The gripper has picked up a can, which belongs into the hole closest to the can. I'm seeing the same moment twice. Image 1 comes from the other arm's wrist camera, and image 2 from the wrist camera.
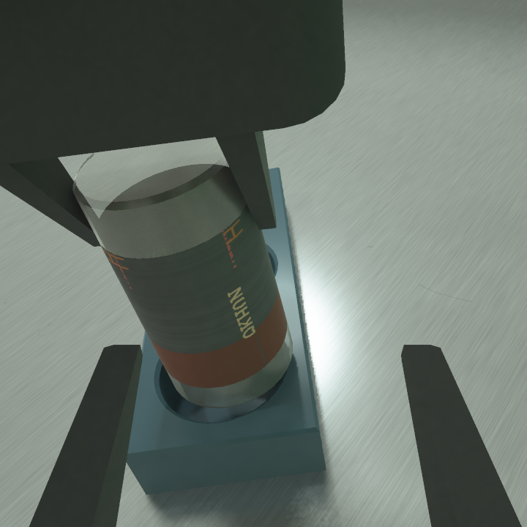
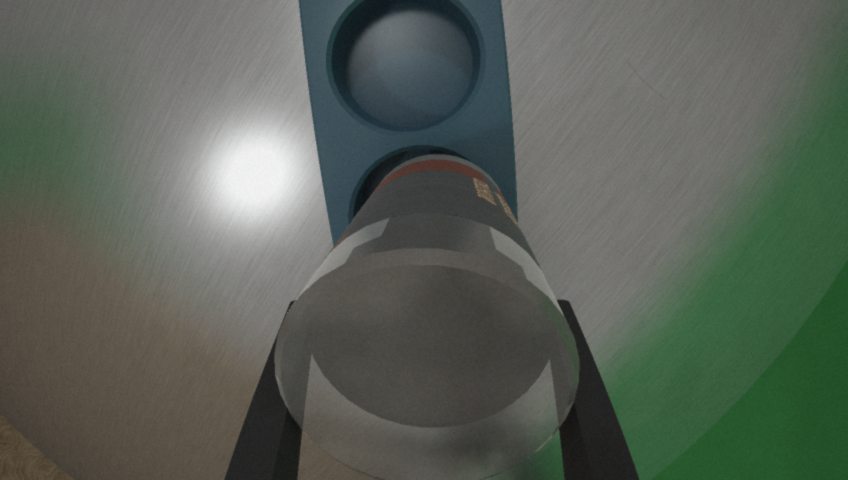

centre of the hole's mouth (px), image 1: (220,364)
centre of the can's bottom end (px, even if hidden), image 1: (231,357)
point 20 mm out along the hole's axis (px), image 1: (211,336)
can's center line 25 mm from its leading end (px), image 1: (218,321)
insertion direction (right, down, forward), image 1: [0.16, 0.76, 0.63]
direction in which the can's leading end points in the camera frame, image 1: [0.22, 0.75, 0.63]
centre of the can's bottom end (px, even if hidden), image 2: (437,223)
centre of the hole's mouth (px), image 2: (423,220)
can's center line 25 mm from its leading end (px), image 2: (436,243)
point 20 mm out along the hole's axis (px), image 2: (423,235)
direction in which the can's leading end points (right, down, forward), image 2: [0.05, -0.34, 0.94]
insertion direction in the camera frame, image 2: [0.00, -0.34, 0.94]
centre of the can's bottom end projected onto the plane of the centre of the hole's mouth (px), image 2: (437,220)
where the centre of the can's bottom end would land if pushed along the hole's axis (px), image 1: (233,362)

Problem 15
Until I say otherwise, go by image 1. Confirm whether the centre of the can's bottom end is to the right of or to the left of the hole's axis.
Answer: right

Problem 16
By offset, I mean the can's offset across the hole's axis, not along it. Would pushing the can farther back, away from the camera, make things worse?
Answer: No

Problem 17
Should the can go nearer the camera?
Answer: No
